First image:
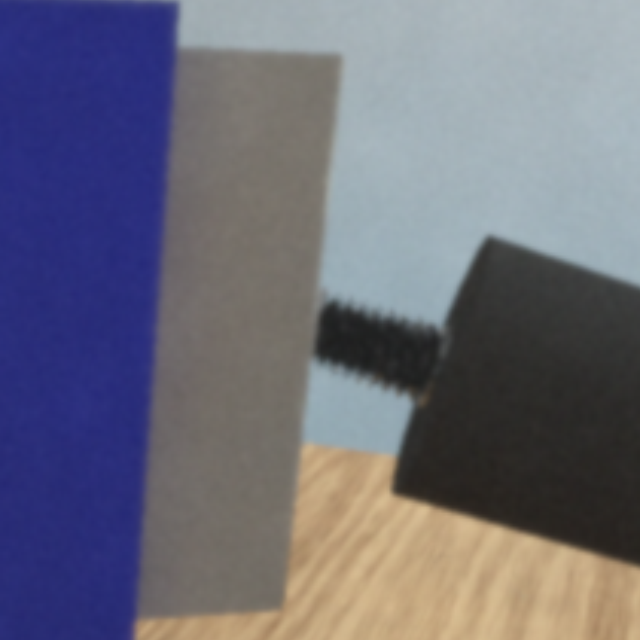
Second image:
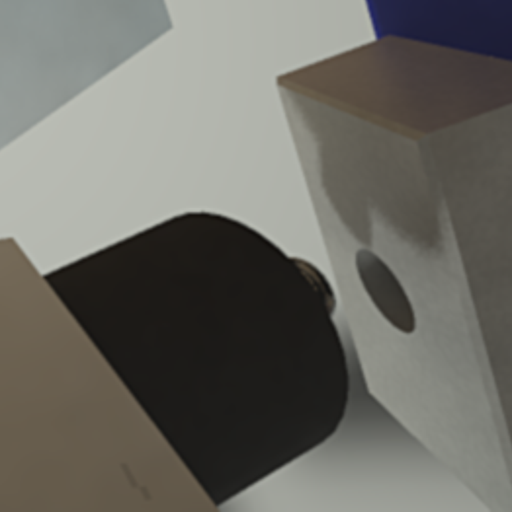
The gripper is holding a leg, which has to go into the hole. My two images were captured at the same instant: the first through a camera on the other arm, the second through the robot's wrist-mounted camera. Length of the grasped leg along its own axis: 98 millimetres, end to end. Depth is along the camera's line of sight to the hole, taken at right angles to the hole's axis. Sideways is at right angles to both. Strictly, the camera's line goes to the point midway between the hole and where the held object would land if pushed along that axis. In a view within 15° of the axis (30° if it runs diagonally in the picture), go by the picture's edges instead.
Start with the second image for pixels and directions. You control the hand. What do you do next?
Swing the leg's rear end 5° up in the image and 31° away from the camera, pivoting on its tip. Shift the leg 2.7 mm down in the image and 1.3 mm towards the camera. Then push it straight in.
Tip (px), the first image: (308, 325)
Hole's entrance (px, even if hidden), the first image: (248, 316)
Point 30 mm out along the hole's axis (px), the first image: (540, 314)
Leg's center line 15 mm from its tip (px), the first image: (466, 375)
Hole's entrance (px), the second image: (383, 290)
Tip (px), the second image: (303, 289)
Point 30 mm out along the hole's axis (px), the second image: (125, 381)
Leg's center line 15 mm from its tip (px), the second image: (214, 335)
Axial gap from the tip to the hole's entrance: 7.3 mm
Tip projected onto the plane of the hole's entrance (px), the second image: (365, 267)
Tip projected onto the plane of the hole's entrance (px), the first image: (235, 326)
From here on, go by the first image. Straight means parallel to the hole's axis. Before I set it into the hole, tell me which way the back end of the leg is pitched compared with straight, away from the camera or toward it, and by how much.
Toward the camera by 26°
